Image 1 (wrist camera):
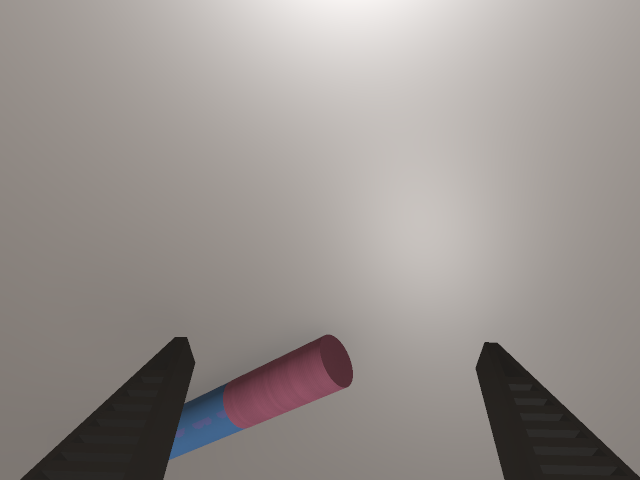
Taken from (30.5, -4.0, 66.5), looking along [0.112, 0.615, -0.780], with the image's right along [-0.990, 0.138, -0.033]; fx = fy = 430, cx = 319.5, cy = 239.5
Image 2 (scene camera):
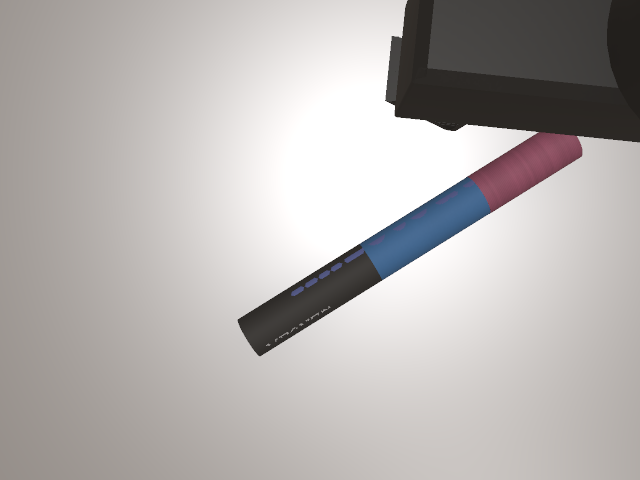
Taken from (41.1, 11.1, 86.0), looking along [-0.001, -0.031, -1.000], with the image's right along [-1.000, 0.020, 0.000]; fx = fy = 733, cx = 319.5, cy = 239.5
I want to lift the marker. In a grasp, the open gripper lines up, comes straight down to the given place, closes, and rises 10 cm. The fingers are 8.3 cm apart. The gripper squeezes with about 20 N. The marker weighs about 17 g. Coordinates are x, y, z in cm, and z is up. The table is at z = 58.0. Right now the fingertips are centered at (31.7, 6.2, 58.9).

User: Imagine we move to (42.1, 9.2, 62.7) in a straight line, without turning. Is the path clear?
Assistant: Yes
